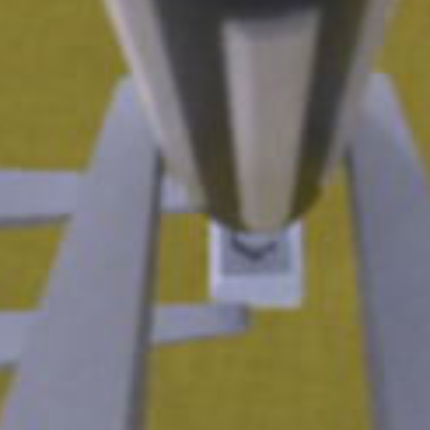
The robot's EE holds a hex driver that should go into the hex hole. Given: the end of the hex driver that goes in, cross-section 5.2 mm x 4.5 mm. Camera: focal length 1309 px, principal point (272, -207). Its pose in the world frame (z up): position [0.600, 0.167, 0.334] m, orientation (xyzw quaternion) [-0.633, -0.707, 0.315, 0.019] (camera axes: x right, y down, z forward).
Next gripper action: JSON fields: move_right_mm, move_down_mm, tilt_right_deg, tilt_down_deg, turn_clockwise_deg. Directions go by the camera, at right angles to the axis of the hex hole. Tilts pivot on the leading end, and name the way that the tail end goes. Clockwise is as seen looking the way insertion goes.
{"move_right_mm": -0.1, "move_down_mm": 0.2, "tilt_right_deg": 0, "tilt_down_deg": 0, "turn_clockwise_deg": 0}
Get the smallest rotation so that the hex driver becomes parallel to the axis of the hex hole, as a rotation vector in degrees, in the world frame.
[0, 0, 0]
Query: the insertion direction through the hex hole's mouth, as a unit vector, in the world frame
[0.00, -0.39, -0.92]
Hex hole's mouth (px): (255, 233)
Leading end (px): (256, 229)
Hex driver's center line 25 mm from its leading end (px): (255, 197)
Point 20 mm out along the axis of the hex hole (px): (255, 209)
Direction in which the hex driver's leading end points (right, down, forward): [-0.01, 0.43, 0.90]
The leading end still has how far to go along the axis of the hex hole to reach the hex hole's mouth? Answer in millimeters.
Can't tell exactly from nearly end-on: roughly 0 to 8 mm. A side view would help.
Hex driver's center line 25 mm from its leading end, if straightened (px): (256, 196)
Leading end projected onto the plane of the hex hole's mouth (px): (256, 231)
